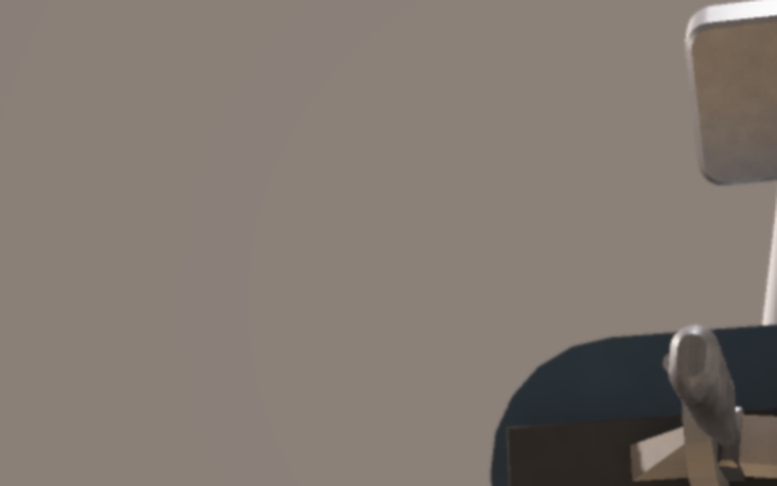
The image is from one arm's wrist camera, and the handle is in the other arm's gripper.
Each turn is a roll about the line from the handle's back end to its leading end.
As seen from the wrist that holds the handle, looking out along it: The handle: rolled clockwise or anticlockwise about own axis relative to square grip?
Anticlockwise
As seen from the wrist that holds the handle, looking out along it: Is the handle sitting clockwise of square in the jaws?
No
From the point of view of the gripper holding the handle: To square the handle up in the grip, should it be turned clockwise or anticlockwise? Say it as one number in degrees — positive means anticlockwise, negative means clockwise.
-7
